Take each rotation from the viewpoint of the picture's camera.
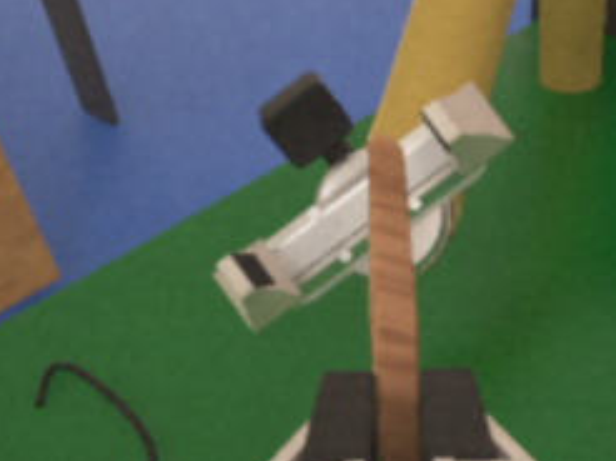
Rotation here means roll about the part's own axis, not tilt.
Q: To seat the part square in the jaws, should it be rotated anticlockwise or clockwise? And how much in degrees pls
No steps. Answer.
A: anticlockwise, 25 degrees

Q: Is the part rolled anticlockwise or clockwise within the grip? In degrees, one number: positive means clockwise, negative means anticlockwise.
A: 25
